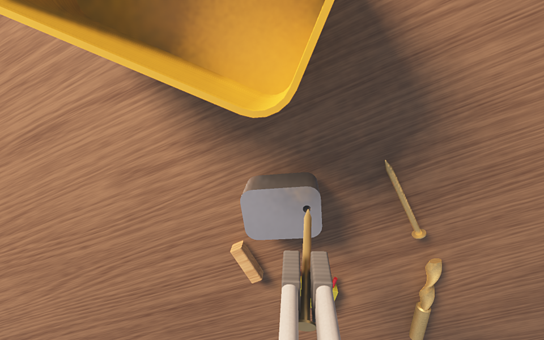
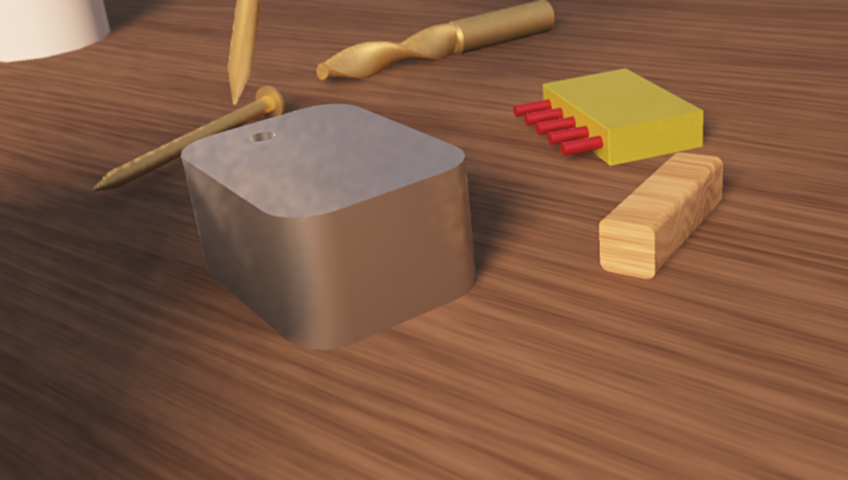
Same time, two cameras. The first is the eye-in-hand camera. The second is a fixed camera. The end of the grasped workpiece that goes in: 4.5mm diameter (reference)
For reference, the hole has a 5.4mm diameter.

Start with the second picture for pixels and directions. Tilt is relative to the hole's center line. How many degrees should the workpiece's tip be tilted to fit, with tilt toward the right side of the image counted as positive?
18.2°

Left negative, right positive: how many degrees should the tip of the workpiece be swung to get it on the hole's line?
18.2°

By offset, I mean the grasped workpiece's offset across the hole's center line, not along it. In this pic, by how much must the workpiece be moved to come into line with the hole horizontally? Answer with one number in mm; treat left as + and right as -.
-4.0 mm

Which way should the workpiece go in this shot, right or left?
It should go right.
